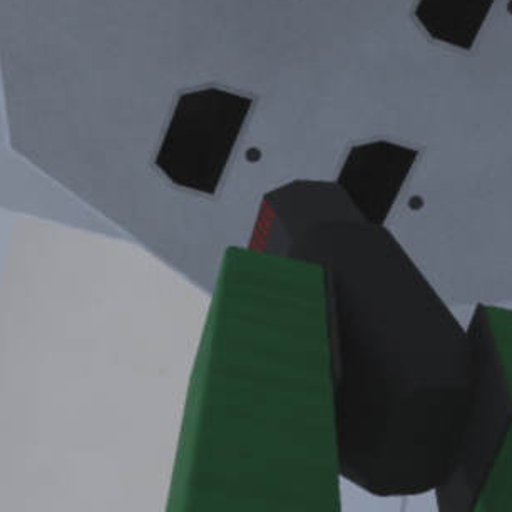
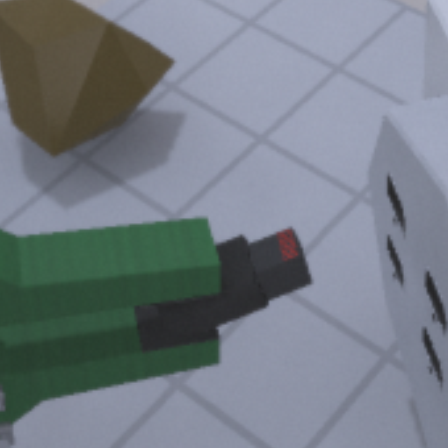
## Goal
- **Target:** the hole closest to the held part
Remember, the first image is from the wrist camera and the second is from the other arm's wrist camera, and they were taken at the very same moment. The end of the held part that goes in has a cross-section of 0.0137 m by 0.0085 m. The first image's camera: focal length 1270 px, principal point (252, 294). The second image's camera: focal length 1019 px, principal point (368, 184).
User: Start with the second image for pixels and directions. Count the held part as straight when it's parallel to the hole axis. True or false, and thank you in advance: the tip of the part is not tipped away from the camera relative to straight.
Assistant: True

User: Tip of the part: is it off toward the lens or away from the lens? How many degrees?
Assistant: Toward the lens, 10°

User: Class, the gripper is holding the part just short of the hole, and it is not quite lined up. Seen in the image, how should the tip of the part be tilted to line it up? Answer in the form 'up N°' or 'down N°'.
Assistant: down 7°

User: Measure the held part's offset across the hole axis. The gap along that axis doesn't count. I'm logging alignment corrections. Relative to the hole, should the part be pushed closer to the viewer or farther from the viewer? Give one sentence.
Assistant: It should be pushed closer to the viewer.

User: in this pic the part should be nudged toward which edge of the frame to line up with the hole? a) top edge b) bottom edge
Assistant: a

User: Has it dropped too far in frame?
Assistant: Yes

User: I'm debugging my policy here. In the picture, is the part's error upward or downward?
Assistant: Downward
